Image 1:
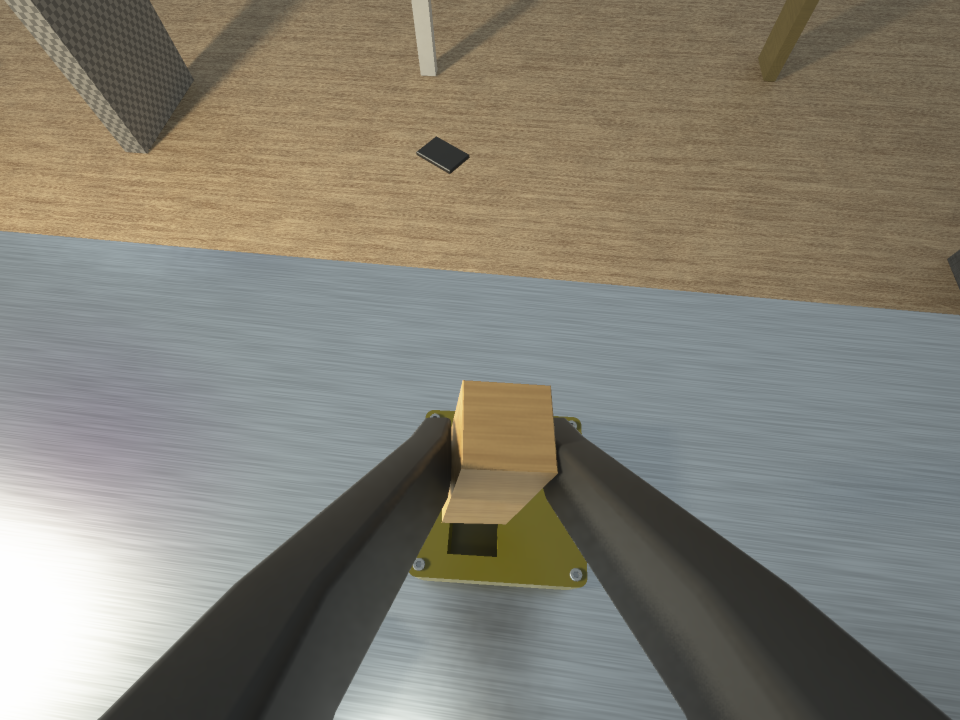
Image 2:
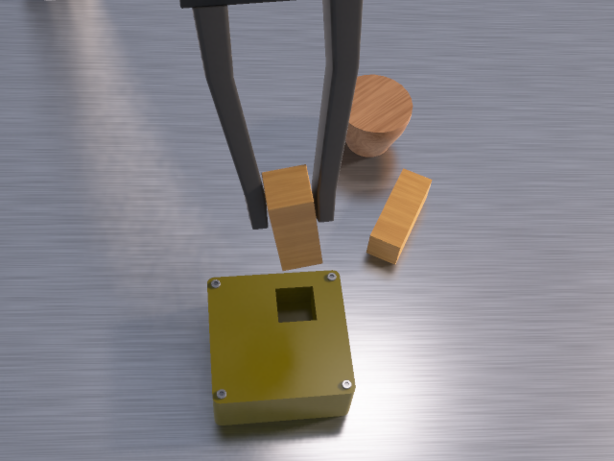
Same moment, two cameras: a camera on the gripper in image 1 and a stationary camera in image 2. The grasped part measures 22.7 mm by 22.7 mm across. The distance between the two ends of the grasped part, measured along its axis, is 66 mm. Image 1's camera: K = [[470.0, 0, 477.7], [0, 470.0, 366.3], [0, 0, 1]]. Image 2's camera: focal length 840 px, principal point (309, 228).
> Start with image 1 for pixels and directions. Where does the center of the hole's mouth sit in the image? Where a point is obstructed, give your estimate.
(473, 529)

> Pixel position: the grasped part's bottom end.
(474, 491)

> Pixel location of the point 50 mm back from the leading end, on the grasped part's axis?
(497, 445)

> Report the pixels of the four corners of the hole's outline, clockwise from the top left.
(451, 502), (499, 505), (496, 557), (447, 553)

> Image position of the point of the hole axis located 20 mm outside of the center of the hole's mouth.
(472, 522)

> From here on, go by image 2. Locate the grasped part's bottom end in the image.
(299, 249)

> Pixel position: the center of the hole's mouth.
(295, 304)

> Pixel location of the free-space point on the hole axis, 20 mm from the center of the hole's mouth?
(297, 288)

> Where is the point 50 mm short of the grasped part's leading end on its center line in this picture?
(290, 203)

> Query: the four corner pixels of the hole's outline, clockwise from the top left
(275, 288), (312, 286), (317, 320), (278, 322)

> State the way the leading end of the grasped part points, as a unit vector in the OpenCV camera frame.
[0.08, 0.49, 0.86]

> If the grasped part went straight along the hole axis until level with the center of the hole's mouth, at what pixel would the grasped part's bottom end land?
(293, 309)

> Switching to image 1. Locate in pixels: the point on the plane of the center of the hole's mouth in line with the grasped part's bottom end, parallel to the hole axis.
(478, 522)

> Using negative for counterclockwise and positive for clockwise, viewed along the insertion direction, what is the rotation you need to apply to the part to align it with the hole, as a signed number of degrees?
+3°

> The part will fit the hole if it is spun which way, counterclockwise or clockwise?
clockwise

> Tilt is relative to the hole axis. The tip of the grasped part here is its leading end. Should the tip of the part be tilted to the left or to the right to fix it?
The tip should be tilted to the right.

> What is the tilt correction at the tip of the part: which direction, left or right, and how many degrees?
Right, 9°

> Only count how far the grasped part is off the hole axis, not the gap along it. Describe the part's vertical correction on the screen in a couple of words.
Move it down

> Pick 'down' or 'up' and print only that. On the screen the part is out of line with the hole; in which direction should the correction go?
down

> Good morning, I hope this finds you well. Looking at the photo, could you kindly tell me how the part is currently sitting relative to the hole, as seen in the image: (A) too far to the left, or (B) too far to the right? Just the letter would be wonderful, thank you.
B

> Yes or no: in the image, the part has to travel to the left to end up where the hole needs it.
Yes

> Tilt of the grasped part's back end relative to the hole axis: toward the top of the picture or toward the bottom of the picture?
Up

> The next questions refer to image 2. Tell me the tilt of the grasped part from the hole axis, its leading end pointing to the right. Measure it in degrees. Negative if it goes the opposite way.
8
